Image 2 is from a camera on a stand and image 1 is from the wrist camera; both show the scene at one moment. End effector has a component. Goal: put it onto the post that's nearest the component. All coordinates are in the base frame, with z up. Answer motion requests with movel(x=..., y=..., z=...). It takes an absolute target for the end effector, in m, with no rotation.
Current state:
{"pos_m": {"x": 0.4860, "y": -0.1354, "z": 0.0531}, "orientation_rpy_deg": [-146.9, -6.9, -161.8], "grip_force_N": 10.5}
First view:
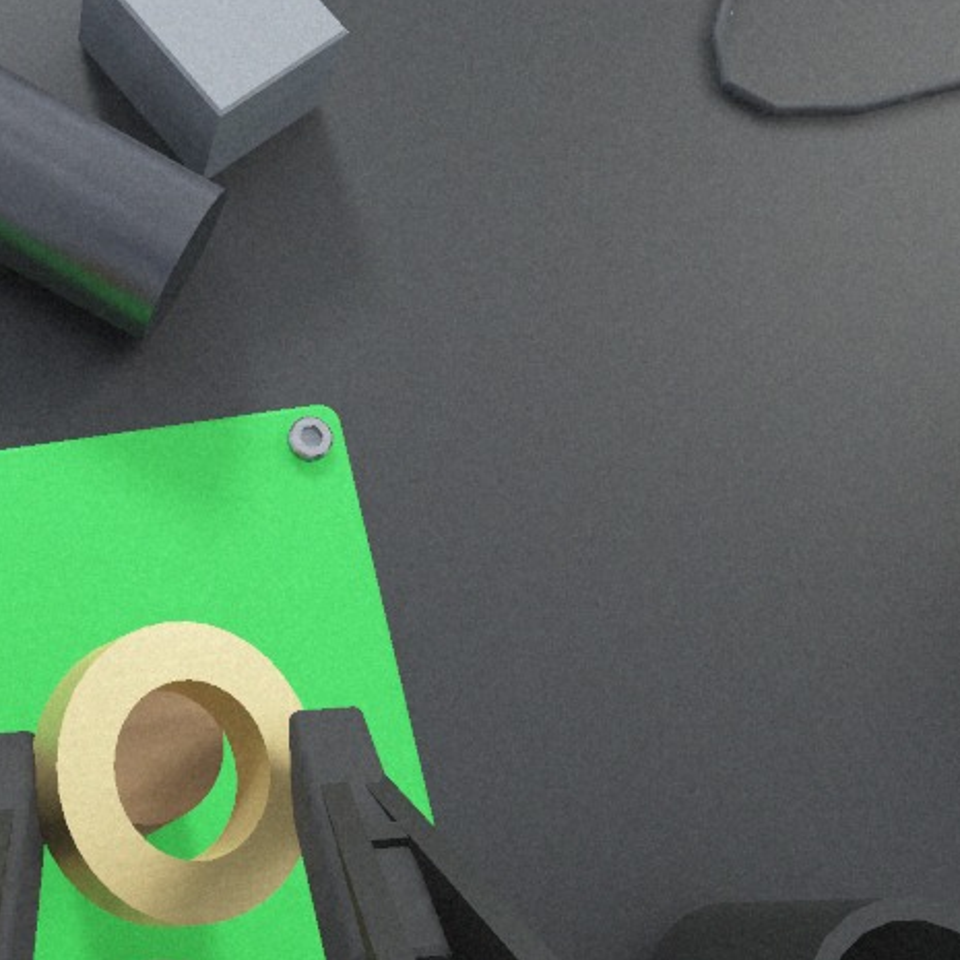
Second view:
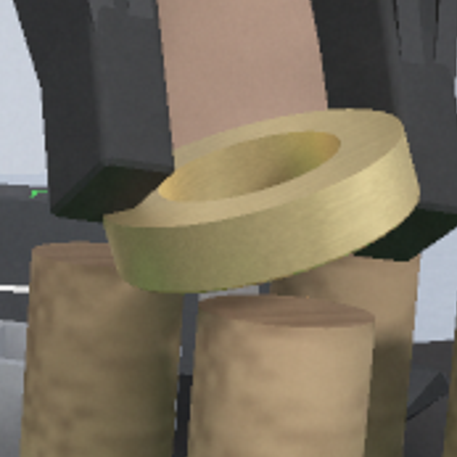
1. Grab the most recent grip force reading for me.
10.5 N
